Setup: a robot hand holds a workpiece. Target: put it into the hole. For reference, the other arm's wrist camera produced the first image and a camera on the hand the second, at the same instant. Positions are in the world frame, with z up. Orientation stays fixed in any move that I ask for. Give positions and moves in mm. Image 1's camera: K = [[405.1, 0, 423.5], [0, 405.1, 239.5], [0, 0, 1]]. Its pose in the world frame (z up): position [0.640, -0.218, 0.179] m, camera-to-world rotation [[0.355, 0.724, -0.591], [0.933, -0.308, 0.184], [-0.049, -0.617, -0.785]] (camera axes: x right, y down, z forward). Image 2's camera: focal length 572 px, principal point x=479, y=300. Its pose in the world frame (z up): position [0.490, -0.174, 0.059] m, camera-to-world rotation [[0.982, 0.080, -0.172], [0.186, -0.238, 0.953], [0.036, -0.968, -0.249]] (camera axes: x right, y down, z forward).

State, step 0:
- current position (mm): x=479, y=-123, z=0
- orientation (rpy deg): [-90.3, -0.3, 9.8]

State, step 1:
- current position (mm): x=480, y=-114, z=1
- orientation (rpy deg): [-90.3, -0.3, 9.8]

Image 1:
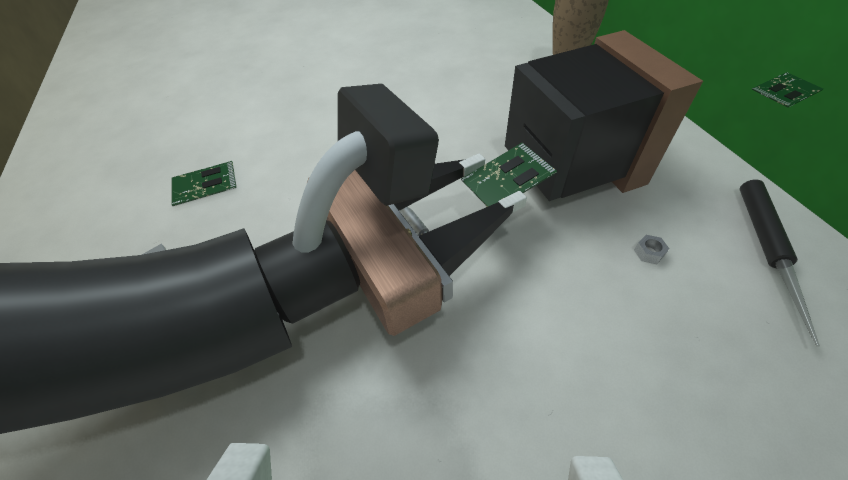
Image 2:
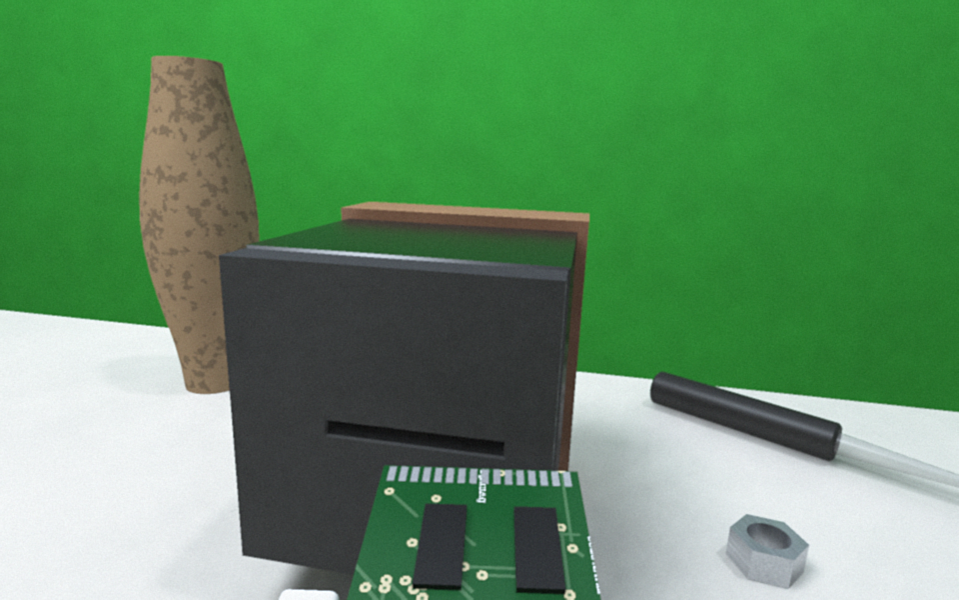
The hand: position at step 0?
x=479, y=-123, z=0
